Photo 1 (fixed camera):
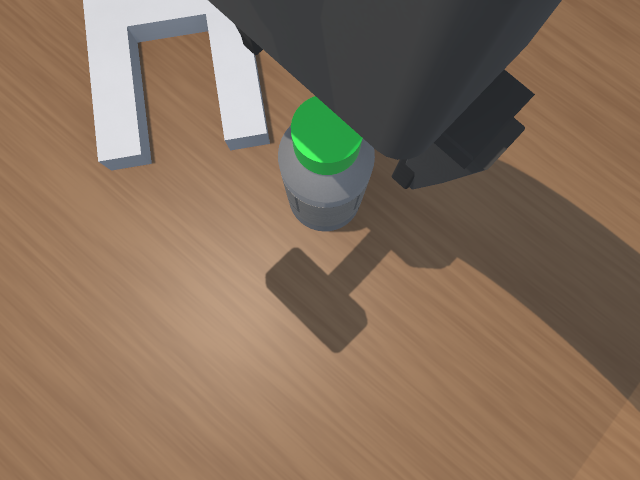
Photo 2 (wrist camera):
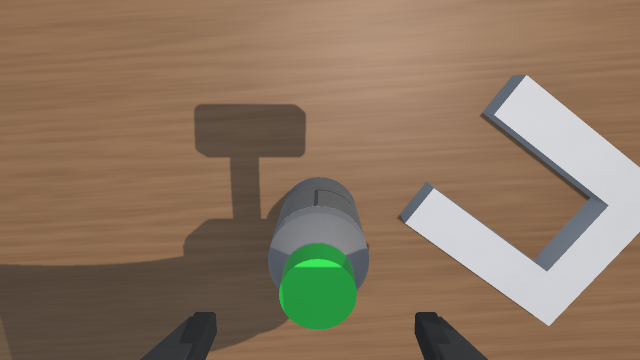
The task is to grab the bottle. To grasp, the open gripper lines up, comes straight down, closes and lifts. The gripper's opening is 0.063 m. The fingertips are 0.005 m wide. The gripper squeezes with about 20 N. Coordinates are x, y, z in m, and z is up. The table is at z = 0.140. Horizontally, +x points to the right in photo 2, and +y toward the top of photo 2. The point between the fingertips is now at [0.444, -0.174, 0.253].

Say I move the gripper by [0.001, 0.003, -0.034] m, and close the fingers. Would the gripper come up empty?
No.

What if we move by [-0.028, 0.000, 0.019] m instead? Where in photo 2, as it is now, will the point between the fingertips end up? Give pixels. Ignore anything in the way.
[214, 359]

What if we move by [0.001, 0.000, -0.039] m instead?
[319, 268]
